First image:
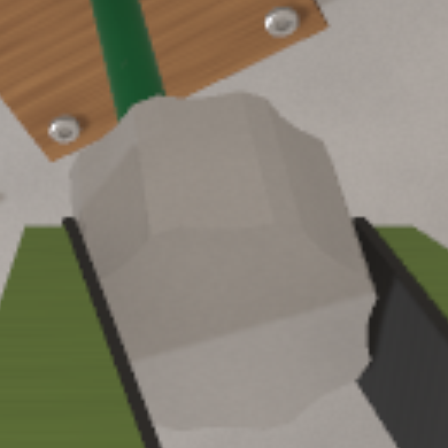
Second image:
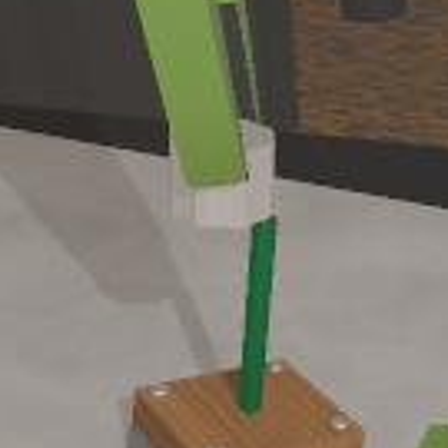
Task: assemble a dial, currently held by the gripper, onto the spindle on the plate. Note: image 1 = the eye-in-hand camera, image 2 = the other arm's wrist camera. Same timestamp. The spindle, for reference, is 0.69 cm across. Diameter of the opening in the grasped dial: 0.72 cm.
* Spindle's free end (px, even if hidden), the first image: (182, 266)
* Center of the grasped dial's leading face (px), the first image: (197, 194)
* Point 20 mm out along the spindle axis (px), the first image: (217, 403)
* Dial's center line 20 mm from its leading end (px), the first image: (222, 324)
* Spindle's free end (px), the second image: (264, 217)
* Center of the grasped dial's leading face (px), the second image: (221, 208)
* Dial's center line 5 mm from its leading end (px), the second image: (221, 191)
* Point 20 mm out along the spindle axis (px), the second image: (270, 146)
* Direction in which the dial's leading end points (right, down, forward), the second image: [-0.09, 0.88, 0.48]
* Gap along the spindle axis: 1.2 mm
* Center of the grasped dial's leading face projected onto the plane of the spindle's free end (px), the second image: (220, 213)
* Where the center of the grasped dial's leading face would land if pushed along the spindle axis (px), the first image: (195, 186)
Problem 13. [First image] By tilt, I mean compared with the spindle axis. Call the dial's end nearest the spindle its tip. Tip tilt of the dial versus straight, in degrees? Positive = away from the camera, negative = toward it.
+3°
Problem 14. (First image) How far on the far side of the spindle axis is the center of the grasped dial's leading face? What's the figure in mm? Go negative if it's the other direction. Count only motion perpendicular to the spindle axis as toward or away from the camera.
-11.4
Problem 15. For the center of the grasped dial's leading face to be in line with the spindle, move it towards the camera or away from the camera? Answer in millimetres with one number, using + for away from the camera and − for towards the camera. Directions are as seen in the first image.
11.4
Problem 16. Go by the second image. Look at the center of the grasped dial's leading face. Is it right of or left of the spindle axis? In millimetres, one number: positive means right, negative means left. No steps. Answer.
-11.9
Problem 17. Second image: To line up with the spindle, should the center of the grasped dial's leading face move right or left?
Right
